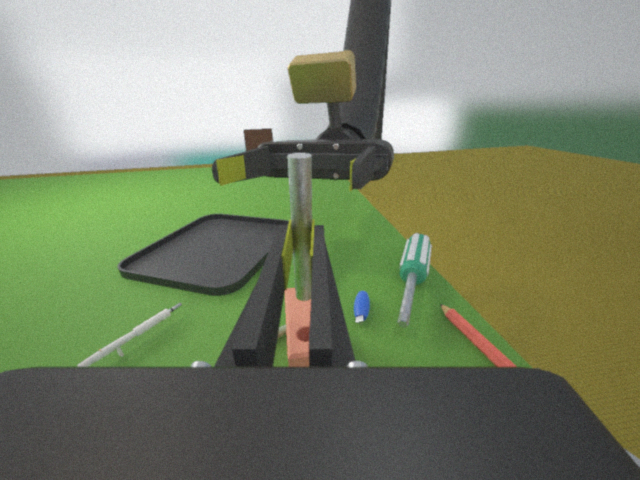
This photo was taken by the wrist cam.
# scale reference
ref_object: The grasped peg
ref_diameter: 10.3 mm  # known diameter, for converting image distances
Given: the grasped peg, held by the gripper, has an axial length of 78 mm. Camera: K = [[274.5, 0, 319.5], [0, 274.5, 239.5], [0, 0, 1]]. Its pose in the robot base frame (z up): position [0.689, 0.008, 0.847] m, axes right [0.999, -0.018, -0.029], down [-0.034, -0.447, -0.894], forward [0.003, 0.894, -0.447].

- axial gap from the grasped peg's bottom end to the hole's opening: 24.2 mm
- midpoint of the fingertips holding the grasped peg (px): (302, 234)
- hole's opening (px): (306, 333)
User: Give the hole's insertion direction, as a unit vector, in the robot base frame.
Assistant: [0.00, 0.00, -1.00]
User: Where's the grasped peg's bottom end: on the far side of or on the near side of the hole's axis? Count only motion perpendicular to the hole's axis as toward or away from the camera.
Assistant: far side
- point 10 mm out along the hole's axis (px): (305, 320)
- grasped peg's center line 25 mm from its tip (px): (303, 258)
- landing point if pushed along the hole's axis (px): (306, 326)
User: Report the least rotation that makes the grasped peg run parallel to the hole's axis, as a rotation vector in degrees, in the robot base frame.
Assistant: [-3, -2, 0]
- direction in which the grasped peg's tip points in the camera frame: [0.00, 0.87, 0.49]
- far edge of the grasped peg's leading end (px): (304, 289)
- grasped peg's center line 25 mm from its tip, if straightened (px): (301, 257)
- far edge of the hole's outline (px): (305, 326)
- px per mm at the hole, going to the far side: 1.3
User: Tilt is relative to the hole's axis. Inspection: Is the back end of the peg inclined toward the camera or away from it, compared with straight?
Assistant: The back end is inclined 3° toward the camera.
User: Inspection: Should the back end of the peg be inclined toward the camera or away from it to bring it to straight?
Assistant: The back end should be inclined 3° away from the camera.
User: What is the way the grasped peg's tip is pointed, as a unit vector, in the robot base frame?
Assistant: [-0.03, 0.05, -1.00]
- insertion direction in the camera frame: [0.03, 0.89, 0.45]
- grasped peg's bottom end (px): (304, 295)
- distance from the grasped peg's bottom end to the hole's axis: 5.3 mm
